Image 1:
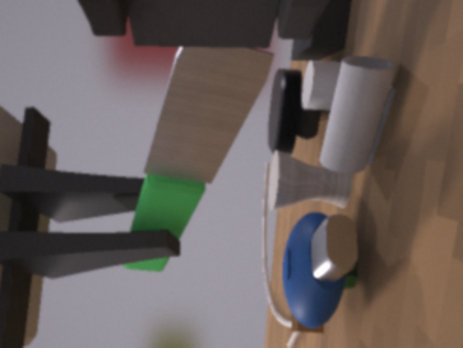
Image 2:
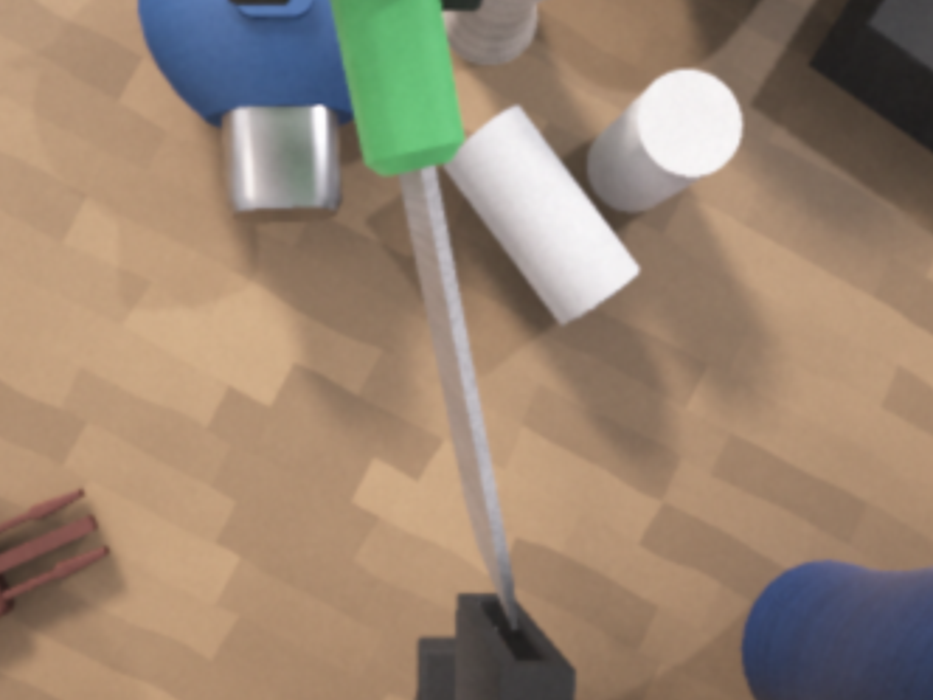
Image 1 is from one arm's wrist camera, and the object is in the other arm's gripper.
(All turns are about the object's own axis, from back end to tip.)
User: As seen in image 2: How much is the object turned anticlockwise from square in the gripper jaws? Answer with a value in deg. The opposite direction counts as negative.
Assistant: 2
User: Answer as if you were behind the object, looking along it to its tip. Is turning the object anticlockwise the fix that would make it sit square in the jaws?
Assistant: no
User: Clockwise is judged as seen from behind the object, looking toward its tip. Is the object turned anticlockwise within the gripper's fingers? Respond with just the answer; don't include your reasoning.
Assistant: yes
